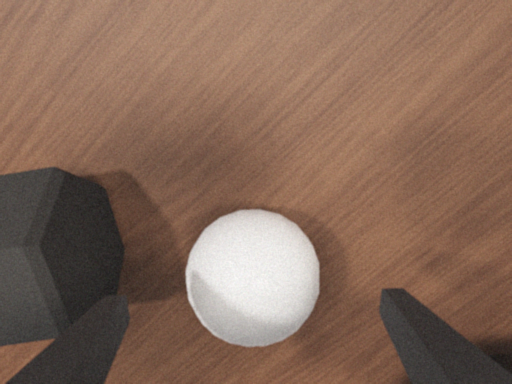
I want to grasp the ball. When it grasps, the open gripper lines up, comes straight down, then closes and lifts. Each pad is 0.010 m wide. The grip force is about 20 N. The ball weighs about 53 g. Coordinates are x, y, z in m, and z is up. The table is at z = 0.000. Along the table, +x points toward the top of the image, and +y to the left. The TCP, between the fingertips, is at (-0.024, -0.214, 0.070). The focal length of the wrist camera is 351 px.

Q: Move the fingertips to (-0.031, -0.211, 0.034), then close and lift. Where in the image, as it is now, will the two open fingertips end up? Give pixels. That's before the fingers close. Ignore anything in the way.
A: (154, 263) and (338, 259)

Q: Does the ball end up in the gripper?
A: Yes.
